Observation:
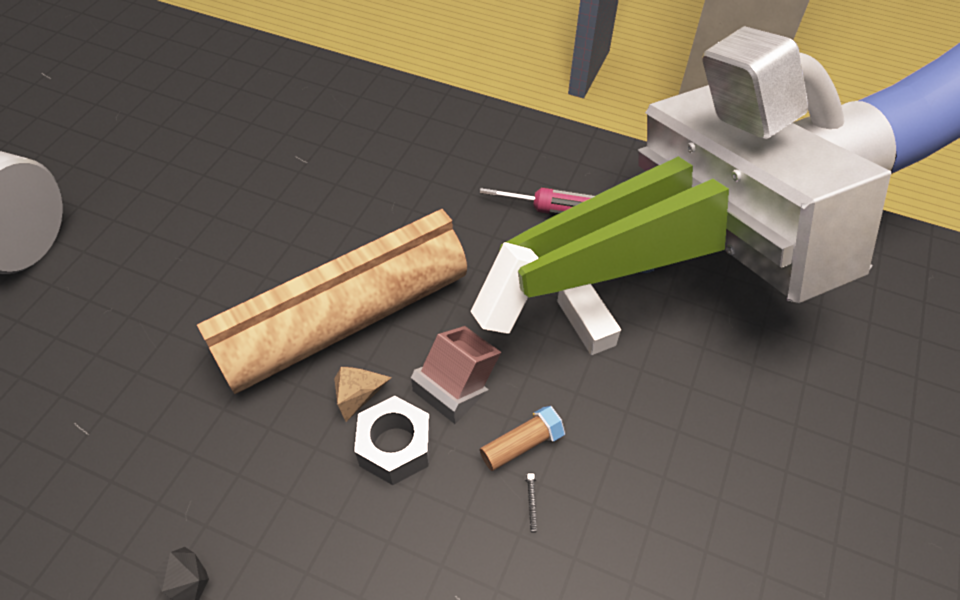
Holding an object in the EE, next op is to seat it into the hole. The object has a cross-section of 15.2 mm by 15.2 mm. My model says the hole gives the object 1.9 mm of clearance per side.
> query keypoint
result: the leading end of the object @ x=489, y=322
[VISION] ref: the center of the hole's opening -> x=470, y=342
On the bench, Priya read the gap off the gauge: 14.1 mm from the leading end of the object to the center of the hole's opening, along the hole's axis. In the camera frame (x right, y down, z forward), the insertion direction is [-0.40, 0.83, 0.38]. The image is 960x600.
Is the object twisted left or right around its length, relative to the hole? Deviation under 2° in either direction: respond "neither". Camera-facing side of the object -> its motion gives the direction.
left
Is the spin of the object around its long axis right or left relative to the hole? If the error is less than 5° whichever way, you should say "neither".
left
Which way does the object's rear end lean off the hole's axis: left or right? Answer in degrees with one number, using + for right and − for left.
0.3
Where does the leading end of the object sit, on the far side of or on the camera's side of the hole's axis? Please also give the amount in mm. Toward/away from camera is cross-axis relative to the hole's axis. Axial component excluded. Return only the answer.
camera's side, 0.9 mm
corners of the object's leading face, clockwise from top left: x=471, y=312, x=496, y=317, x=508, y=333, x=482, y=328
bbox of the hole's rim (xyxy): [444, 328, 495, 358]
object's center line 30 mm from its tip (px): x=517, y=267
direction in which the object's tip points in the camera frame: [-0.41, 0.83, 0.38]
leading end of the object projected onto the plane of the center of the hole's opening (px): x=477, y=347
